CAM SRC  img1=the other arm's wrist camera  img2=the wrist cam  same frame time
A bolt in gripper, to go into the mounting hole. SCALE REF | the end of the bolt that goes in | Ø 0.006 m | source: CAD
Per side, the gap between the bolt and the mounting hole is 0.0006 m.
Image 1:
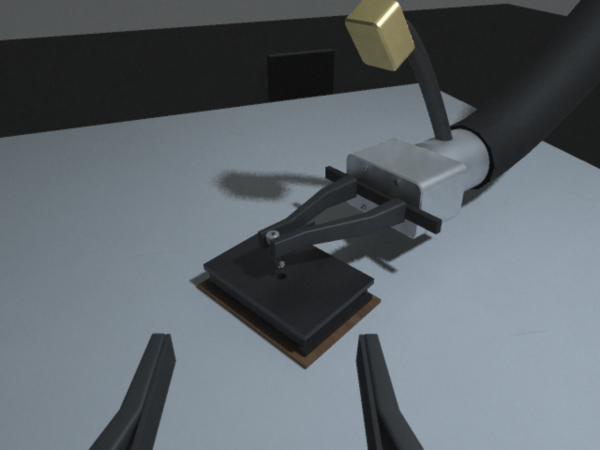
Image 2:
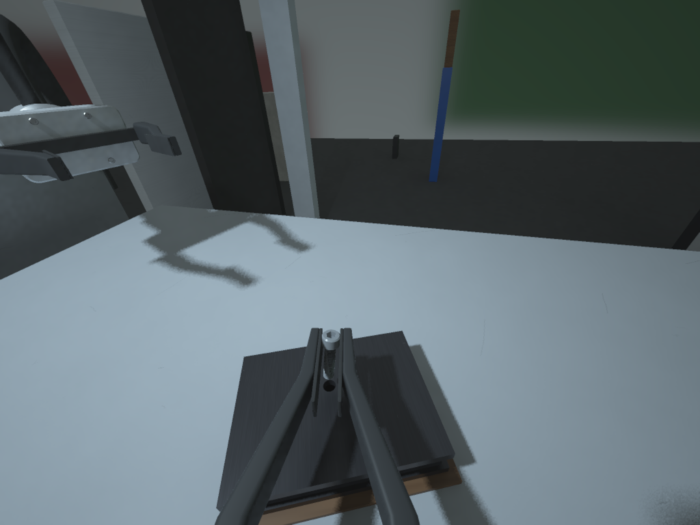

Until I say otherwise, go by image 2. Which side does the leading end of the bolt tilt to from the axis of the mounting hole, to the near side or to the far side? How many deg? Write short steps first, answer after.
If it were straight, the bolt would be seen about 34° from end-on
It's seen about 42° from end-on
Its tail end leans 42 - 34 = 8° to the far side, so its leading end points to the near side
Answer: near side, 8°
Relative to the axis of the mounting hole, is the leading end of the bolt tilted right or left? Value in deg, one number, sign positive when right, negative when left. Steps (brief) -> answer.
Leading end at (328, 375)
20 mm back along its center line: (330, 347)
If it were straight, that would be at (325, 351)
The difference has a component of 6.0 px right
At about 1.98 px/mm, that's 6.0 / 1.98 = 3.0 mm
Its tail end leans asin(3.0 / 20) = 9° that way, so its leading end points left
Answer: -9
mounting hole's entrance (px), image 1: (281, 276)
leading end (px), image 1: (280, 265)
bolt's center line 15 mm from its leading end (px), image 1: (276, 249)
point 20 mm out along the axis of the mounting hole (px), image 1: (280, 254)
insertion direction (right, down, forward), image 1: [0.00, 0.83, 0.56]
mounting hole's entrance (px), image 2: (329, 385)
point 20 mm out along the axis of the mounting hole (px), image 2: (326, 363)
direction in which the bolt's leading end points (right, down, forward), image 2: [-0.09, 0.89, 0.44]
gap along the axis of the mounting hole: 10.0 mm
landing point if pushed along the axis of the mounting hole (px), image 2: (330, 385)
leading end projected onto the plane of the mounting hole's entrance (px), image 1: (280, 276)
